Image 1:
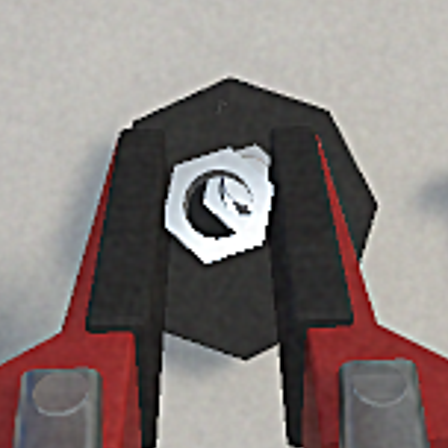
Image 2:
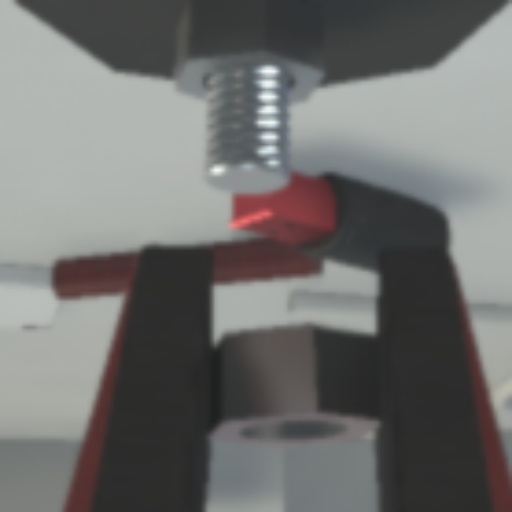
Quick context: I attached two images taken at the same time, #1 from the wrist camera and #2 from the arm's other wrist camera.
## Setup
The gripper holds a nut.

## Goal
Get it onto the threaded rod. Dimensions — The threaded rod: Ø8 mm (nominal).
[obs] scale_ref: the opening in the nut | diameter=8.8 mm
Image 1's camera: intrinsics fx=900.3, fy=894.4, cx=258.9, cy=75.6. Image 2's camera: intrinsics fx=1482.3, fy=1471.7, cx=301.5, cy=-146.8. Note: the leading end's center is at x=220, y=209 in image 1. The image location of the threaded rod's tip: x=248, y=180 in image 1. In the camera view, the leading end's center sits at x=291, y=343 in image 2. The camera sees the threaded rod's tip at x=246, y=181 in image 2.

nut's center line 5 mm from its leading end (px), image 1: x=218, y=205
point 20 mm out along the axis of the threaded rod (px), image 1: x=251, y=160
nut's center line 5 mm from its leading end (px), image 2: x=293, y=407
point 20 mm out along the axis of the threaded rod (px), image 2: x=242, y=412
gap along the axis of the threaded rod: 15.7 mm
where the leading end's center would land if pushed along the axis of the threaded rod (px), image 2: x=292, y=159
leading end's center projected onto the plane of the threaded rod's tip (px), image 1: x=221, y=220
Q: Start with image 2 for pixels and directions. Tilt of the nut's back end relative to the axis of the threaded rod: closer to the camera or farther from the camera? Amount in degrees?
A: farther, 0.1 degrees
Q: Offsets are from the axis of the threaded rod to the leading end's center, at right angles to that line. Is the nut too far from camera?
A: No
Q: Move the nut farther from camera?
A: Yes
